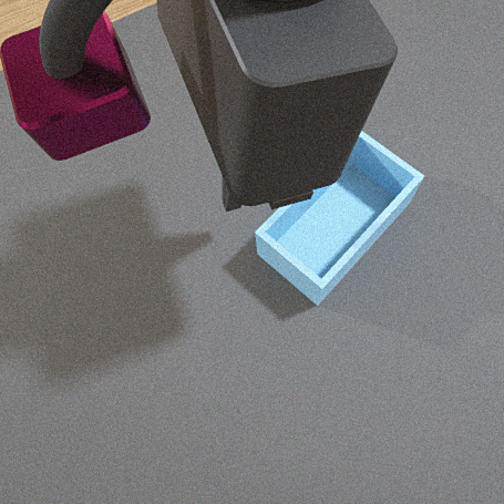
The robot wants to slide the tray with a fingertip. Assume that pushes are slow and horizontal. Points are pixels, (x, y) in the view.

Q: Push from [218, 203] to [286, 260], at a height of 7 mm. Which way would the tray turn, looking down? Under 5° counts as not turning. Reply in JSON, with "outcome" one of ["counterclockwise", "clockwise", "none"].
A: {"outcome": "counterclockwise"}
